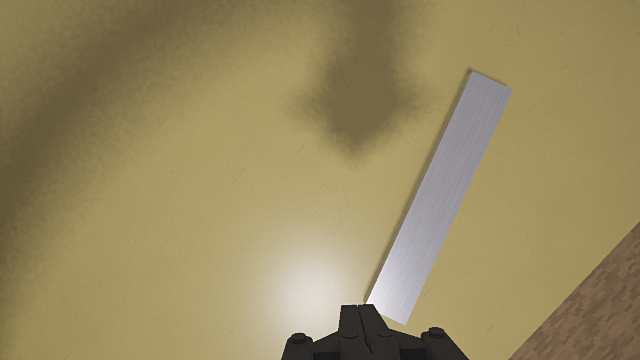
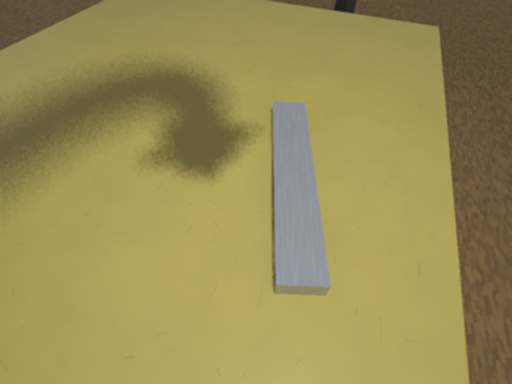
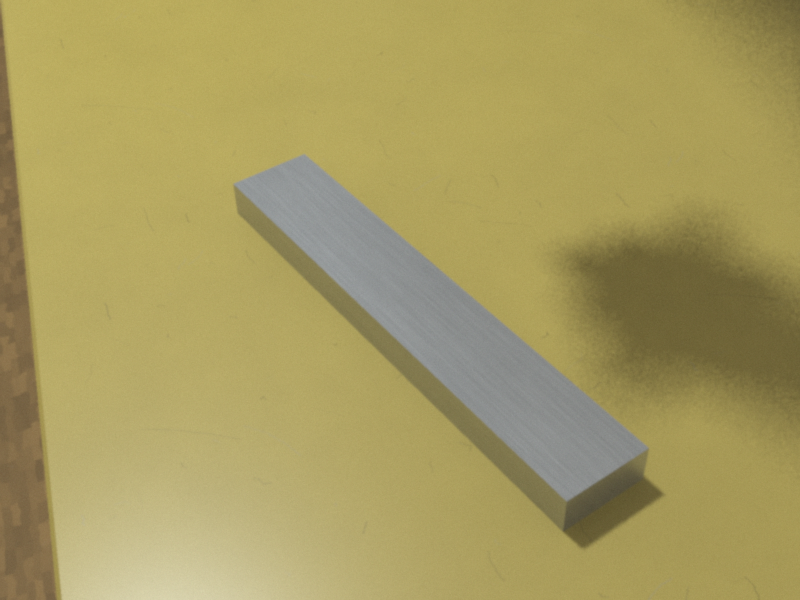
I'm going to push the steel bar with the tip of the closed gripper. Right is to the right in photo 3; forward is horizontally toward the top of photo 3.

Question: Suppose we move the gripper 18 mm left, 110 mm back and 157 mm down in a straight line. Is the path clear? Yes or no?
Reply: Yes
